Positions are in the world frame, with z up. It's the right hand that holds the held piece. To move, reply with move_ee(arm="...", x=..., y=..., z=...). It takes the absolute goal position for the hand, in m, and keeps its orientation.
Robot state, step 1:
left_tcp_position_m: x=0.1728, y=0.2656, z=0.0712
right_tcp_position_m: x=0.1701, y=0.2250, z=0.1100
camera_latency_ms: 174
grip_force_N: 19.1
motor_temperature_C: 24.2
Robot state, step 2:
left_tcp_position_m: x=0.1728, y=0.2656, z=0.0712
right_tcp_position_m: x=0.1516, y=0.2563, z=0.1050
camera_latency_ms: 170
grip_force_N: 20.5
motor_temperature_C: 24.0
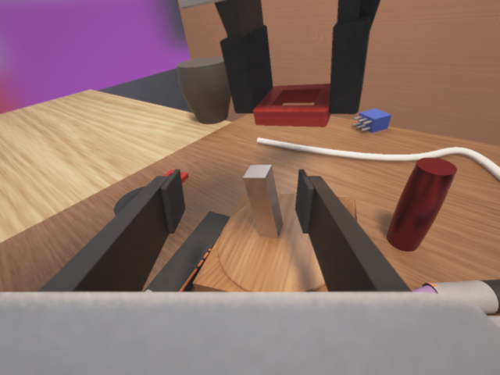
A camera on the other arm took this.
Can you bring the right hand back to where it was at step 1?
move_ee(arm="right", x=0.1701, y=0.2250, z=0.1100)
